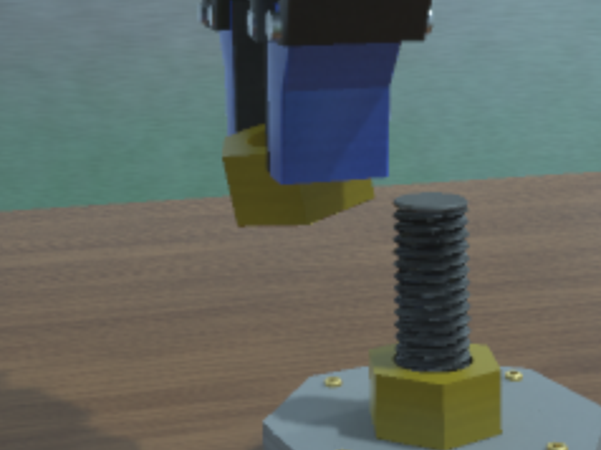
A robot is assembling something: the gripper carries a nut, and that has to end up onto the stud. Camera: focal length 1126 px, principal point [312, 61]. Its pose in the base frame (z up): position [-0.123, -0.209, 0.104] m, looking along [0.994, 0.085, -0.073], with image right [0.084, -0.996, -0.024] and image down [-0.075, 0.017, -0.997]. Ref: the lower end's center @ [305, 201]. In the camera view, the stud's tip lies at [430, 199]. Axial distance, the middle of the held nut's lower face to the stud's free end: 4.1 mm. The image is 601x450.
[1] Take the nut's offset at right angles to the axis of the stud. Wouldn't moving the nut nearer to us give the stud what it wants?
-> No
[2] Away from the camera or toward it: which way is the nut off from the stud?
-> toward
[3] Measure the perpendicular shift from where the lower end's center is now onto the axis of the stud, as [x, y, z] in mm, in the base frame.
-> [21.9, -23.8, 0.0]
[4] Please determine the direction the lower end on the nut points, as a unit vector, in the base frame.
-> [0.12, -0.17, -0.98]
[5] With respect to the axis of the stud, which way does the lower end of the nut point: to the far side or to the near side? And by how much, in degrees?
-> 6 deg to the far side
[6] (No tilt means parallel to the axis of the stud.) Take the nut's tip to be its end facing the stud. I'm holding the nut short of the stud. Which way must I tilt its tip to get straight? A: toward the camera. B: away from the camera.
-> A
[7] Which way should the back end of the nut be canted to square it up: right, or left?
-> It should be canted right.
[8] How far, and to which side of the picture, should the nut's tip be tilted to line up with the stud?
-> 10° to the left
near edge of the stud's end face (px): [432, 206]
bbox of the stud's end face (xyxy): [395, 192, 465, 206]
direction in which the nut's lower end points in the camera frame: [0.20, 0.96, 0.17]
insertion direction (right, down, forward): [0.02, 1.00, 0.07]
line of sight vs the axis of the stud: 79 deg
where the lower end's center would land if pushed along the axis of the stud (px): [305, 222]
